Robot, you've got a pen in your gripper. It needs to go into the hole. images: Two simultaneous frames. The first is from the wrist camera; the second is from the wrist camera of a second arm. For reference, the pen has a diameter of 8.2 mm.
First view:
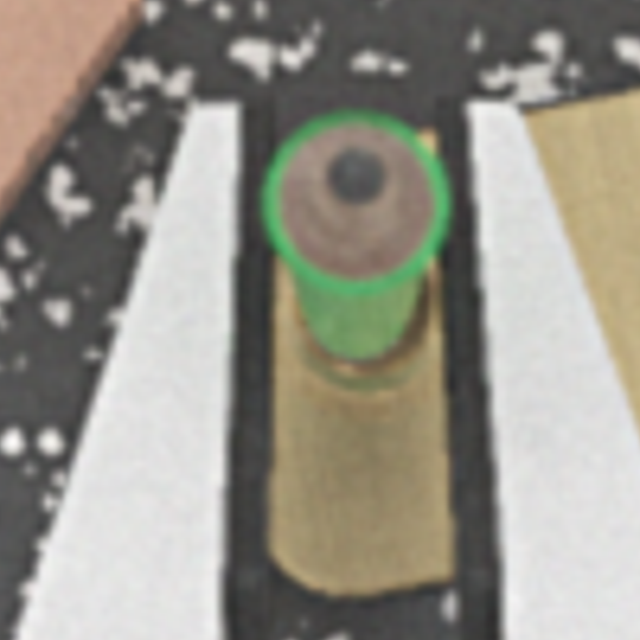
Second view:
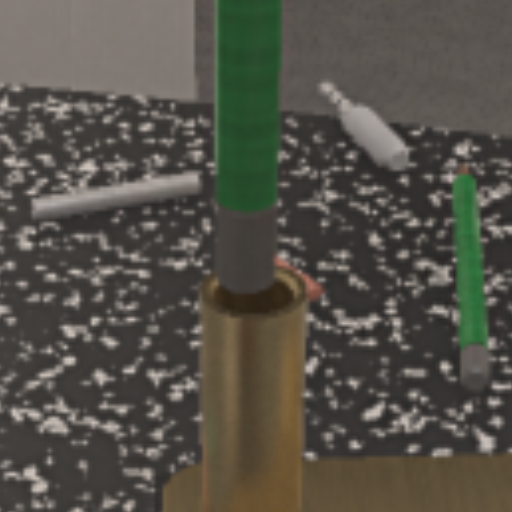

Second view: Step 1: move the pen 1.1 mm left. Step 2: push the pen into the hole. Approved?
Not yet. That move goes the wrong way. Shift the pen 1.1 mm right. Then slide it straight in.
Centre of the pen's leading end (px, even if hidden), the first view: (355, 311)
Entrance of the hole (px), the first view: (366, 300)
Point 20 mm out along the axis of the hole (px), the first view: (367, 287)
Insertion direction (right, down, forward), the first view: [0.10, 0.23, 0.97]
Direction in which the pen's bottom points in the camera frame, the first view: [0.09, 0.23, 0.97]
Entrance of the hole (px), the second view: (253, 289)
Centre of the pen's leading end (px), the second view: (245, 282)
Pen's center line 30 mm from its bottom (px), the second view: (247, 78)
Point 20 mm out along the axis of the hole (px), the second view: (255, 158)
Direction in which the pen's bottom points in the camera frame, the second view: [-0.02, 0.83, 0.56]
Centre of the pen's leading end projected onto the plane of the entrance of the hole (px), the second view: (245, 292)
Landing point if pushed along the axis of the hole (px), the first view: (355, 311)
